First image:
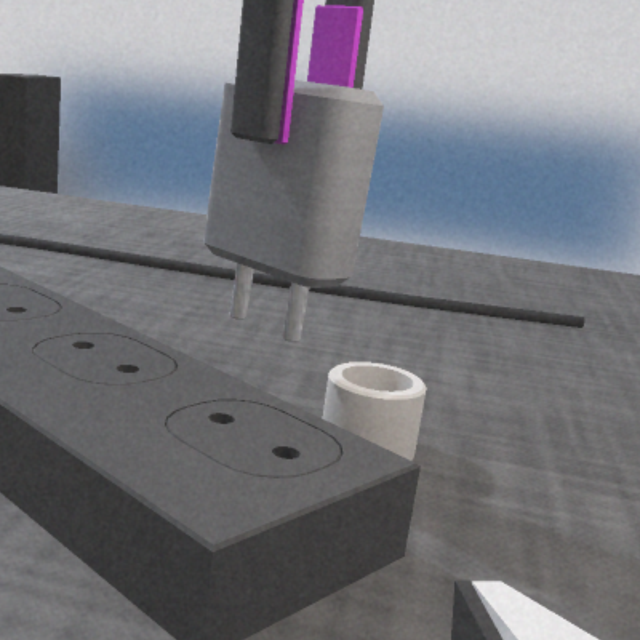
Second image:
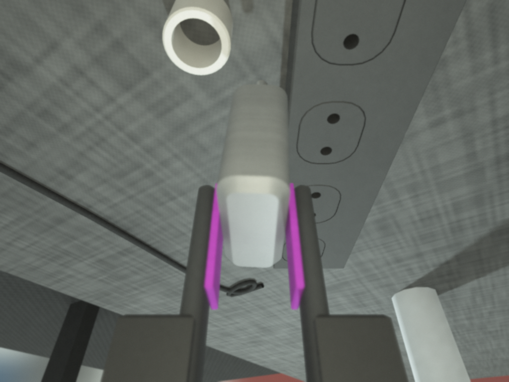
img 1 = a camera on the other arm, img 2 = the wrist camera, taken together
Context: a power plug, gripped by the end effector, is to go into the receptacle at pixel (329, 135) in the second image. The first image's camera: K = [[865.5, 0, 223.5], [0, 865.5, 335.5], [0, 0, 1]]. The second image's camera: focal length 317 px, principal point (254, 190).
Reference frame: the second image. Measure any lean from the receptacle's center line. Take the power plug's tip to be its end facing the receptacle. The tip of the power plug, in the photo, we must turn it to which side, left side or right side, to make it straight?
left
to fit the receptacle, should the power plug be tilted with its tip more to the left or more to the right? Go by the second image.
left
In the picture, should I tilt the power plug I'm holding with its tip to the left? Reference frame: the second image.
Yes
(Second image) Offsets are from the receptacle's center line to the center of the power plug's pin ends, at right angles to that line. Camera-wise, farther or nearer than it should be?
Nearer
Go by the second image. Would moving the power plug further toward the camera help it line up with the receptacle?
No
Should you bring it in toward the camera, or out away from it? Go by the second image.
Out away from it
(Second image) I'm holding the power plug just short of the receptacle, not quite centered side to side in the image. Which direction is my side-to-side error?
Leftward.
